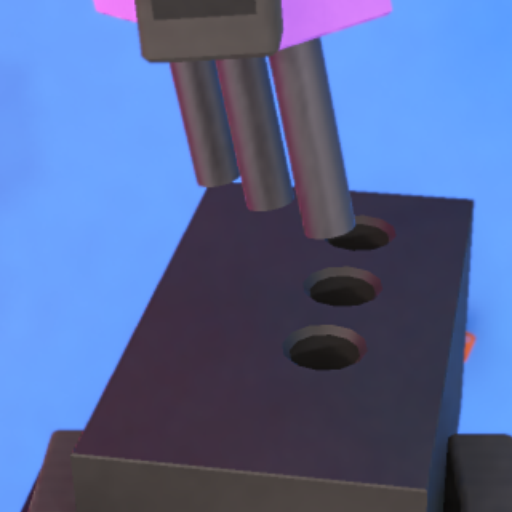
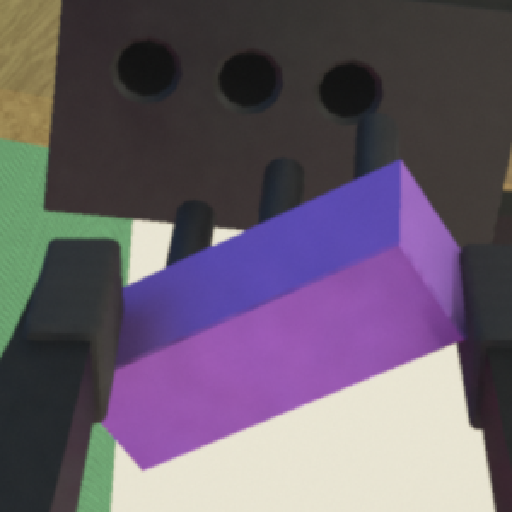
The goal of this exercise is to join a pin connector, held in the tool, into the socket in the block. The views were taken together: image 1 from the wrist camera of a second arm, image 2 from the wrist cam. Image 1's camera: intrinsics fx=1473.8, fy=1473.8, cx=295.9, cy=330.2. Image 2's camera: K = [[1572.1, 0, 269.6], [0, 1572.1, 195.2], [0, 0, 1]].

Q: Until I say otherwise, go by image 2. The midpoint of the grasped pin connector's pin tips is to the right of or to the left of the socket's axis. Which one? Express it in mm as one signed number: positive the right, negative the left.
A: +2.6
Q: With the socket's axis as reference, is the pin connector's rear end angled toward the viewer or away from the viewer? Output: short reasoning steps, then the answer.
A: Leading end at [284, 175]
30 mm back along its center line: [265, 346]
If it were straight, that would be at [304, 297]
The difference has a component of 46.5 px away from the viewer
At about 9.16 px/mm, that's 46.5 / 9.16 = 5.1 mm
Its rear end leans asin(5.1 / 30) = 10° that way, so its leading end points toward the viewer
So: away
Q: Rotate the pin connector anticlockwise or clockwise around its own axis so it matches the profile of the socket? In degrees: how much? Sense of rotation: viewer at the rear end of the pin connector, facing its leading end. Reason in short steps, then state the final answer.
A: Across its leading end, its midline runs from [180, 224] to [394, 123]
Matched to the socket, that would run from [160, 156] to [408, 193]
So it's rolled about 39° anticlockwise
So: clockwise, 39°
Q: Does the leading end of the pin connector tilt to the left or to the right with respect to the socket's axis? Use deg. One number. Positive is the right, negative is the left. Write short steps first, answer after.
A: Leading end at [284, 175]
30 mm back along its center line: [265, 346]
If it were straight, that would be at [304, 297]
The difference has a component of 46.4 px to the left
At about 10.38 px/mm, that's 46.4 / 10.38 = 4.5 mm
Its rear end leans asin(4.5 / 30) = 9° that way, so its leading end points to the right
So: +9
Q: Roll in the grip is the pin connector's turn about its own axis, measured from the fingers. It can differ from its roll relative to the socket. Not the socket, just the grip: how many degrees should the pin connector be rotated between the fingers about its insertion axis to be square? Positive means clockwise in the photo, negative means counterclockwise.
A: 32°
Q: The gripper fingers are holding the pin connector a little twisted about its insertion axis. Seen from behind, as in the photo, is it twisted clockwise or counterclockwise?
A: Counterclockwise
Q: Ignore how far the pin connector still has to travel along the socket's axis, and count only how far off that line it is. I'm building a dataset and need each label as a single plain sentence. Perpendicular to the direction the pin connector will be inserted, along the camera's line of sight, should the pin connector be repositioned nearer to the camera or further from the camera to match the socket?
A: It should be repositioned nearer to the camera.
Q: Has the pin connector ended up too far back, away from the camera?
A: Yes
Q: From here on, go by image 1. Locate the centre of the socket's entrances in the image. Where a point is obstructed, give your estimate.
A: [342, 286]
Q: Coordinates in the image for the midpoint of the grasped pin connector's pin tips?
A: [270, 202]
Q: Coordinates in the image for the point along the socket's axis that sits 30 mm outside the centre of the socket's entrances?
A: [345, 9]
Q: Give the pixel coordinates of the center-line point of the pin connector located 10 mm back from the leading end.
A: [250, 105]
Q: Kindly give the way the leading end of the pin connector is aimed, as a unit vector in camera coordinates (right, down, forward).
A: [0.19, 0.90, 0.40]
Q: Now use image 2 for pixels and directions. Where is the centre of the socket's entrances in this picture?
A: [247, 81]
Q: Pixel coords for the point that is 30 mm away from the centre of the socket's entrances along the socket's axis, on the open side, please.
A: [261, 181]
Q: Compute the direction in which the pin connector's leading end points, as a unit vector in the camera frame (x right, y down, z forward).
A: [0.07, -0.56, 0.82]
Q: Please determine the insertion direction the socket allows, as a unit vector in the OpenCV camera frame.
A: [-0.06, -0.40, 0.91]
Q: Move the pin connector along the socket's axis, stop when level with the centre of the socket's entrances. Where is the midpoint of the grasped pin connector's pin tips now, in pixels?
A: [278, 137]
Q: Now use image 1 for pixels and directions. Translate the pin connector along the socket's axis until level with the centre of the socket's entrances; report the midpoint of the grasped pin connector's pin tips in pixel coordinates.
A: [272, 302]
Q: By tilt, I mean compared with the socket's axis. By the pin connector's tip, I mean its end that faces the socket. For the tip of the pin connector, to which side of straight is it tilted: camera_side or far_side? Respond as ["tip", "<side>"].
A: ["tip", "camera_side"]
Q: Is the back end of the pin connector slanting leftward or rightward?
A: It slants leftward.
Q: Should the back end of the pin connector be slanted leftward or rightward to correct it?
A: It should be slanted rightward.
